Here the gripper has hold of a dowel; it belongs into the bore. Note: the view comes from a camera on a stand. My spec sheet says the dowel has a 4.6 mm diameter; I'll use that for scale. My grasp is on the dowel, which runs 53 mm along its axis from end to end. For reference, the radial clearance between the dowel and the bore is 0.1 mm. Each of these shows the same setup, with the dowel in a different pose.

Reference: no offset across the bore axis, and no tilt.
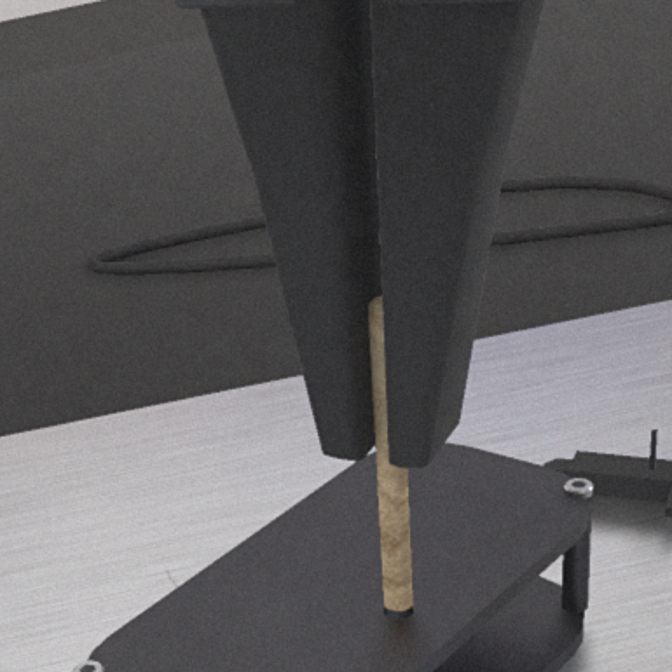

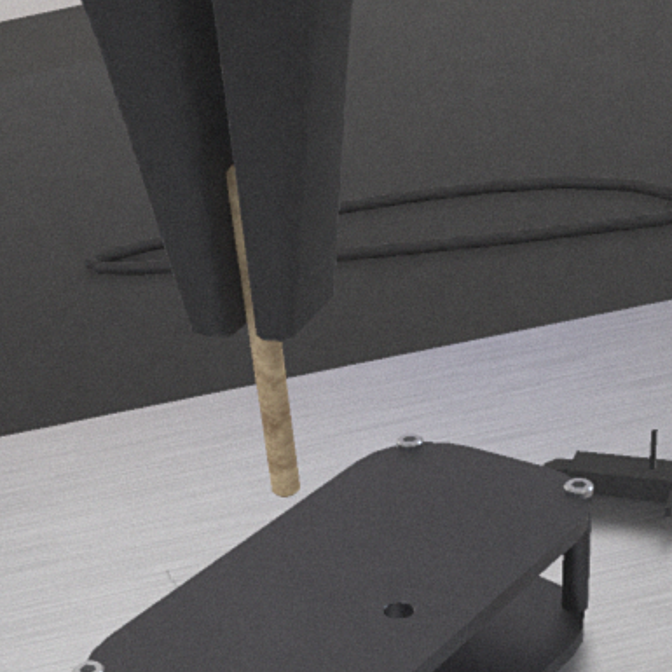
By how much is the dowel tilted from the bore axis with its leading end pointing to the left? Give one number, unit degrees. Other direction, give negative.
-2
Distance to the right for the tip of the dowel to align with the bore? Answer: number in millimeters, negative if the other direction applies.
+16.6
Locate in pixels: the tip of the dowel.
(286, 492)
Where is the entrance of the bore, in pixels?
(398, 609)
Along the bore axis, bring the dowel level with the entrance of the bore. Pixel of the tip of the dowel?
(296, 599)
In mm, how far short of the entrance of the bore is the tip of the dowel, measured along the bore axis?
20.7 mm

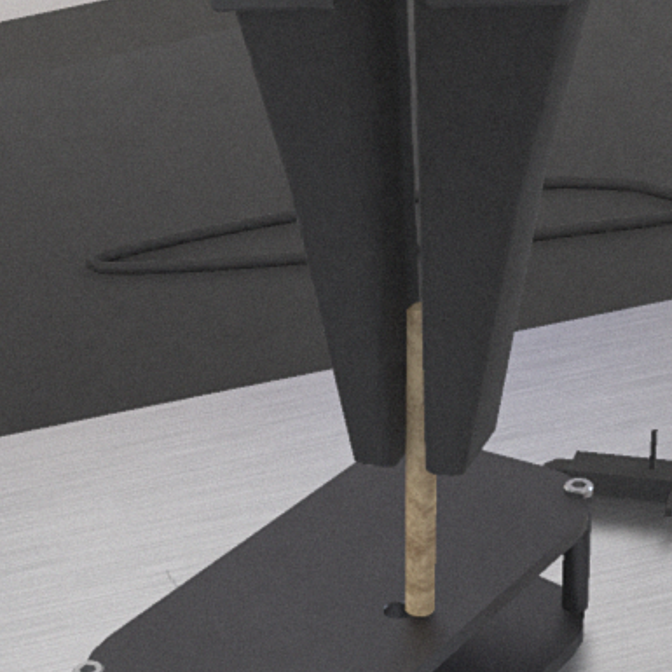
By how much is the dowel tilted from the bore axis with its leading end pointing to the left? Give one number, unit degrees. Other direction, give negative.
+2
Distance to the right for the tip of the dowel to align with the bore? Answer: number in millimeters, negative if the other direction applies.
-3.3
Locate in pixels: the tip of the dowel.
(419, 611)
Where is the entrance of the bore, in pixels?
(398, 609)
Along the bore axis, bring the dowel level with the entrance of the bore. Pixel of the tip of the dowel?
(419, 612)
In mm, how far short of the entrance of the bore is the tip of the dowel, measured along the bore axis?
0.2 mm

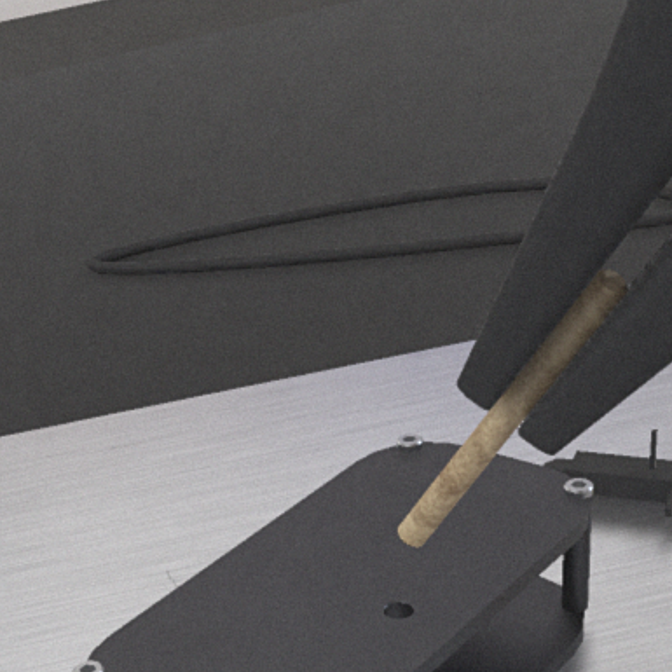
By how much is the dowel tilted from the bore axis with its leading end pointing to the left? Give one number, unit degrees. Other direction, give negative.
+31
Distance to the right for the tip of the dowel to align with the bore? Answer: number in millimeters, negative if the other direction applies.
-2.1
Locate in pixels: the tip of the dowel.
(408, 538)
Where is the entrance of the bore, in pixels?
(398, 609)
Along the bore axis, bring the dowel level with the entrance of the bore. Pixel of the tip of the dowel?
(412, 622)
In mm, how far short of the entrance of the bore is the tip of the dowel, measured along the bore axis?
16.0 mm

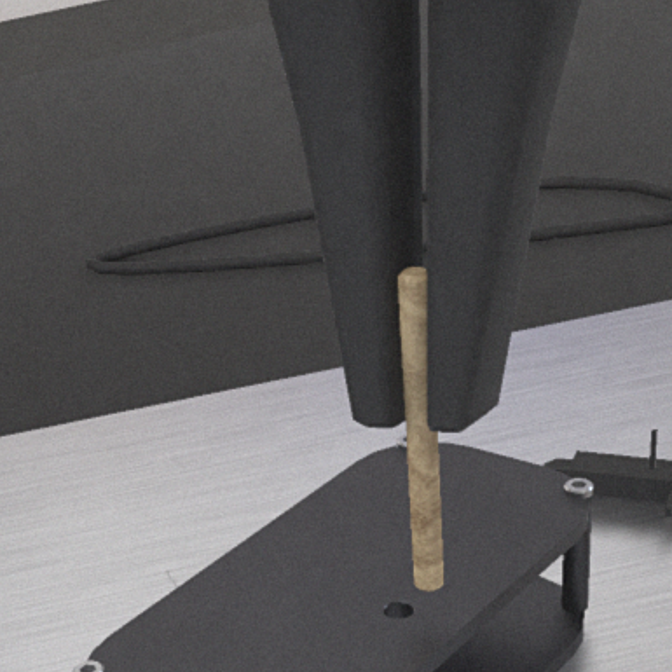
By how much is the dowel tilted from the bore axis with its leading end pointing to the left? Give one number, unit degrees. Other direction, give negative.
-1
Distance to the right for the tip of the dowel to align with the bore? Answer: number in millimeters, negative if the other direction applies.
-5.0
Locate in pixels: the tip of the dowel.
(429, 585)
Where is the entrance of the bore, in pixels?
(398, 609)
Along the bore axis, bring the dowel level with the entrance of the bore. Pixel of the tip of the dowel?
(430, 614)
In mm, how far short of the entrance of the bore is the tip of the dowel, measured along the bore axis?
5.7 mm

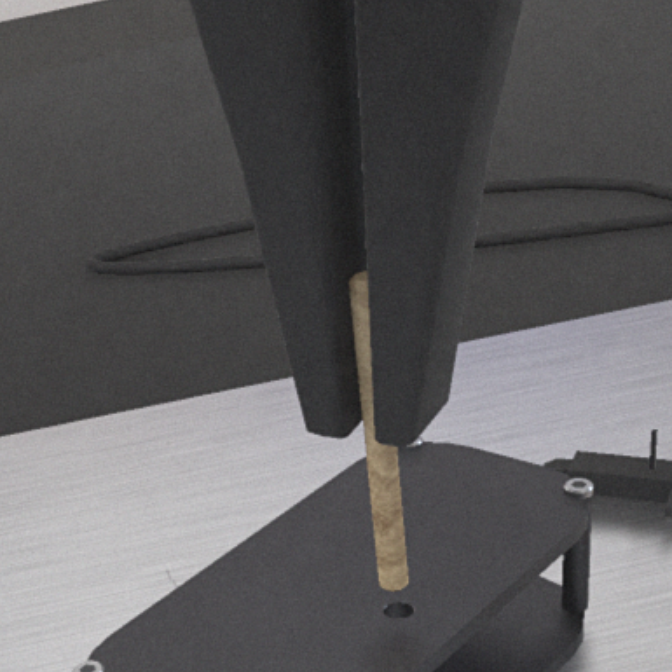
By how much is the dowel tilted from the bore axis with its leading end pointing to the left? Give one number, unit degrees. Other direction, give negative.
-2
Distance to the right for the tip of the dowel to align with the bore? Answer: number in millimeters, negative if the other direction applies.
+0.6
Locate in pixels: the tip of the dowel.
(394, 585)
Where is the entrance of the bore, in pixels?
(398, 609)
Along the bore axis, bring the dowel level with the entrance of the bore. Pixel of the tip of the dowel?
(395, 614)
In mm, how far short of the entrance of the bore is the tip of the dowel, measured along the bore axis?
5.6 mm

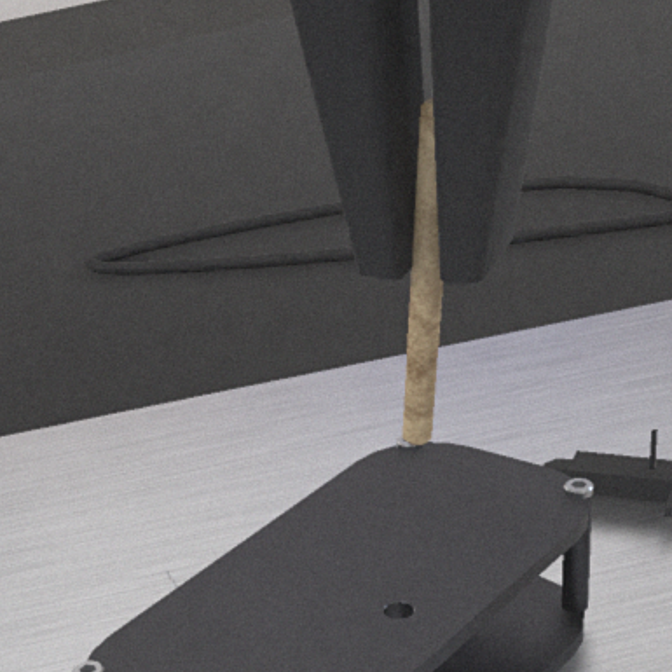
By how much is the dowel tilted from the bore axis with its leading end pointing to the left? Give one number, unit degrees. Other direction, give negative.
+5
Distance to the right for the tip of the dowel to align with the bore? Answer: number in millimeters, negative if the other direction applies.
-4.0
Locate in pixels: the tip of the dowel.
(416, 439)
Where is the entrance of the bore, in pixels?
(398, 609)
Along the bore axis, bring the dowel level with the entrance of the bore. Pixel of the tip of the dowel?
(422, 584)
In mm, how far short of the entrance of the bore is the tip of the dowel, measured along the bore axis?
27.2 mm

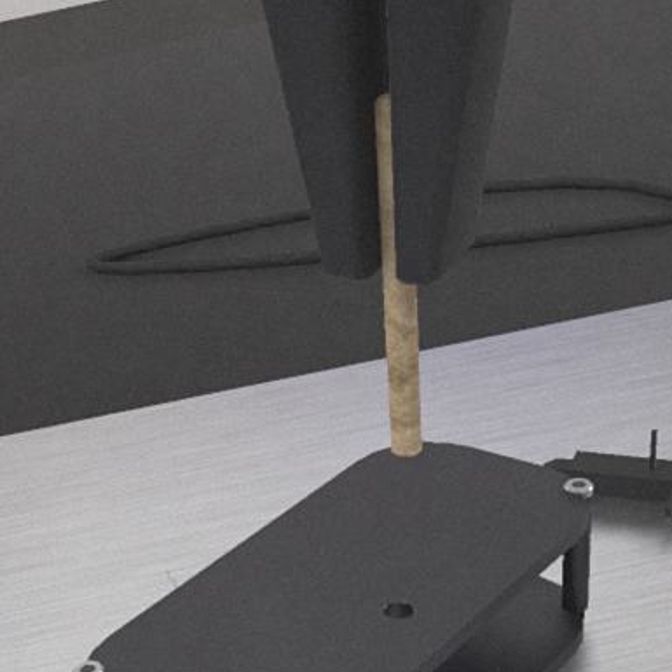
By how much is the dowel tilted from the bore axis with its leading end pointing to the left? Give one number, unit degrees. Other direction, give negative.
0
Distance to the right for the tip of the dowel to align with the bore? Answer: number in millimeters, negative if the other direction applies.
-2.3
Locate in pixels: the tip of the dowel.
(406, 452)
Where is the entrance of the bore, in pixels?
(398, 609)
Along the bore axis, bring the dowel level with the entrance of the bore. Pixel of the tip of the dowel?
(413, 612)
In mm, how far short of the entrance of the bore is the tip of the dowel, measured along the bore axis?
29.4 mm
